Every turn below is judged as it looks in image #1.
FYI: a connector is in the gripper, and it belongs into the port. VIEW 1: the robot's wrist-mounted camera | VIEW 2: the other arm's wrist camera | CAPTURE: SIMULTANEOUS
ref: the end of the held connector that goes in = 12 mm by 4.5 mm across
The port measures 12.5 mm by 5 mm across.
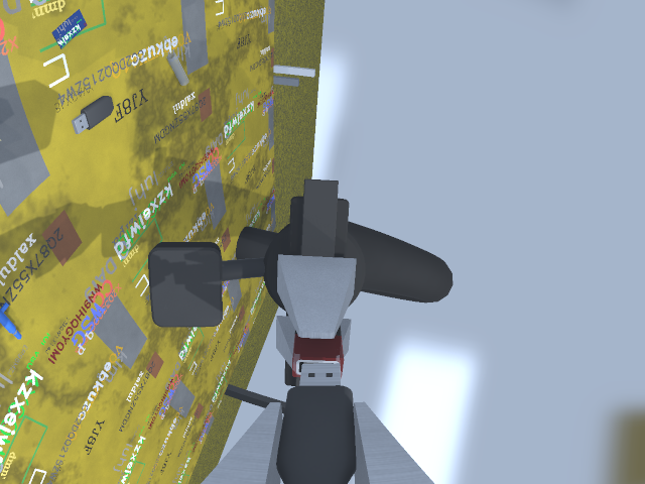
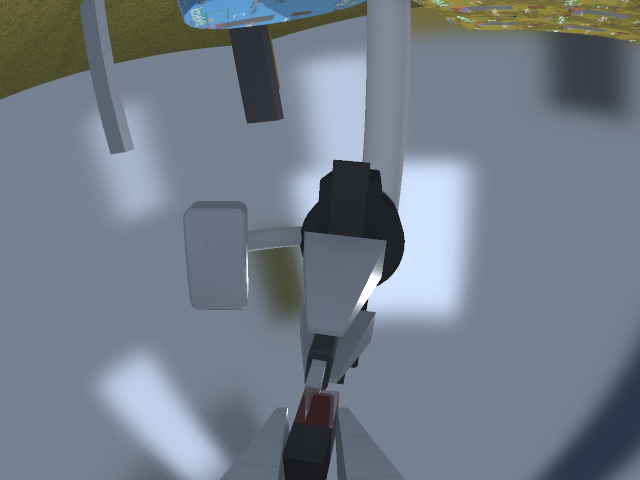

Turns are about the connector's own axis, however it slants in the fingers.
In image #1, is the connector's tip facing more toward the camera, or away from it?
away
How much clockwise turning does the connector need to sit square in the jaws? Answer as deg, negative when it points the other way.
+3.2
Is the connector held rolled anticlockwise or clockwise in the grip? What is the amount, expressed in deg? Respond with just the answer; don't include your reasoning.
anticlockwise, 3.2°
